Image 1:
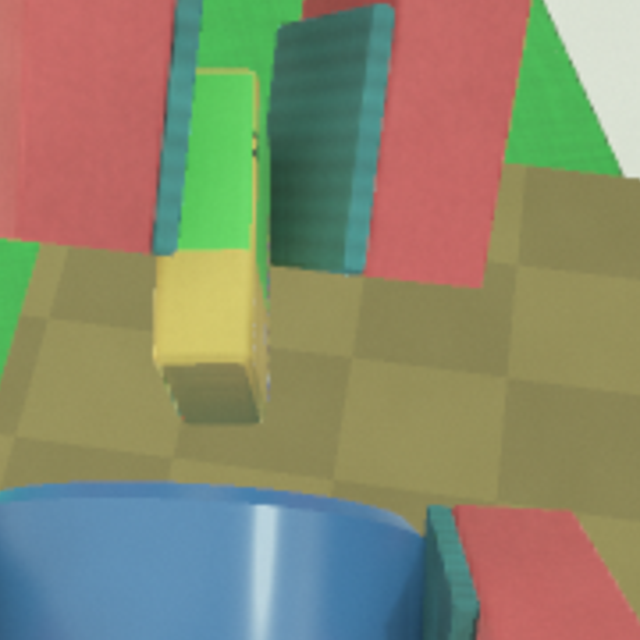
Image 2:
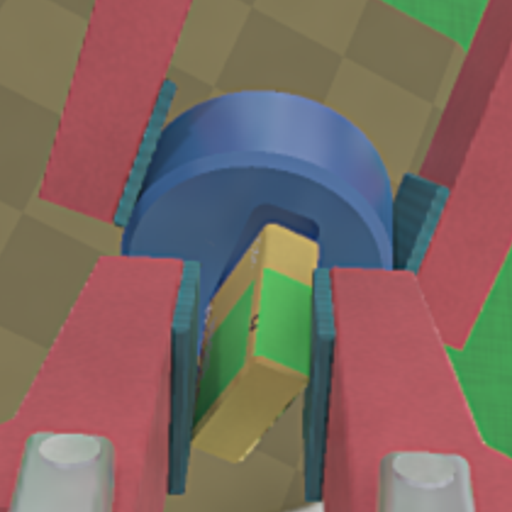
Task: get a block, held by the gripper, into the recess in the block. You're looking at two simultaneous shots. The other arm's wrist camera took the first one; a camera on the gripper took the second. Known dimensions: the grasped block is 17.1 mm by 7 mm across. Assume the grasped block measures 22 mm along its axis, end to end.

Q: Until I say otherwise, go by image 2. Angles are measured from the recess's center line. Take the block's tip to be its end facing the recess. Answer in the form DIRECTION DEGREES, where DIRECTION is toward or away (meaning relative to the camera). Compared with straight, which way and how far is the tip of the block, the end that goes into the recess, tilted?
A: toward 5
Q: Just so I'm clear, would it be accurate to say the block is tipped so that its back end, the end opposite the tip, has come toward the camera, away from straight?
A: No
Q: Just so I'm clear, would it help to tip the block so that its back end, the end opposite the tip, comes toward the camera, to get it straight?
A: Yes
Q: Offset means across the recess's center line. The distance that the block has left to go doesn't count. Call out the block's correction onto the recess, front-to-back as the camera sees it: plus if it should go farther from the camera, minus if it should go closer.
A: +5.0 mm
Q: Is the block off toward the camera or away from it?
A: toward
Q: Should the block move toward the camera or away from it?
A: away
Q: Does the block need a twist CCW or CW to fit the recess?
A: It needs a 7° twist CCW.
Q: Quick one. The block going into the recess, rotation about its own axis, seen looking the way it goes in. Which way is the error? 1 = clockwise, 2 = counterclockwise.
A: 1
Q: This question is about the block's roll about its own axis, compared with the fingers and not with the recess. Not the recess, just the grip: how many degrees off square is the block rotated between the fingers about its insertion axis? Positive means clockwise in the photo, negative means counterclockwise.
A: 26°
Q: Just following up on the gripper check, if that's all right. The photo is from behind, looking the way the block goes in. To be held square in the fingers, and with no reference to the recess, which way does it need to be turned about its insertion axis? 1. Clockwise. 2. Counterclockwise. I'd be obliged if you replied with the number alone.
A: 2
